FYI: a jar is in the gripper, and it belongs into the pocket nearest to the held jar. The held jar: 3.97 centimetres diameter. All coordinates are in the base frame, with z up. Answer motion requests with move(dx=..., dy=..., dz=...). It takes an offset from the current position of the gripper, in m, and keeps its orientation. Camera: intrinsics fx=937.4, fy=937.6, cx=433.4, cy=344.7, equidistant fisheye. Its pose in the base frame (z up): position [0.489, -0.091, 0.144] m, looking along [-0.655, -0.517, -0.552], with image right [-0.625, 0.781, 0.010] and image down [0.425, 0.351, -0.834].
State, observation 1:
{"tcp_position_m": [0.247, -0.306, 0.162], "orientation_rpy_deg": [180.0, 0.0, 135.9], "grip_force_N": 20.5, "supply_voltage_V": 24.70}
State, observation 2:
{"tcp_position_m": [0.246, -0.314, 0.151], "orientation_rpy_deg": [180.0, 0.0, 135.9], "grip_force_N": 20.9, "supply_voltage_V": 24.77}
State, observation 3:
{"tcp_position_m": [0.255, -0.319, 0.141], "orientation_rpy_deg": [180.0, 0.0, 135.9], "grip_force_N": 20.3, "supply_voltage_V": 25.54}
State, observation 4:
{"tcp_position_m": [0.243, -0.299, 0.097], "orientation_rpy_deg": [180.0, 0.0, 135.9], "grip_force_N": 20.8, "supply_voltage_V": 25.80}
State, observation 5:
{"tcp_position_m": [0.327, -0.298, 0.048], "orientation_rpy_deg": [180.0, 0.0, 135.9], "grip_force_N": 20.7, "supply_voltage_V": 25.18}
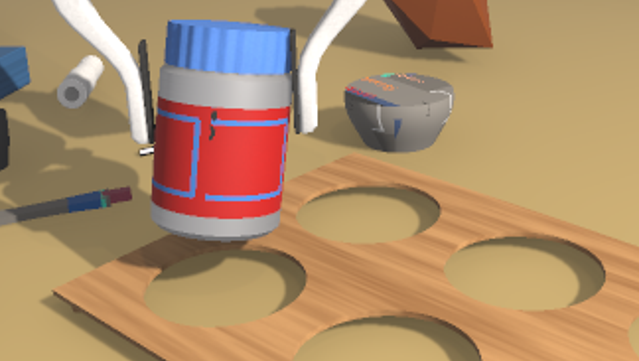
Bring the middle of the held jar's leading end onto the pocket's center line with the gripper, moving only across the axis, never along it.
move(dx=0.008, dy=0.012, dz=0.000)

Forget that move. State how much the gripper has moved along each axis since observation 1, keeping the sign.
[0.080, 0.008, -0.114]
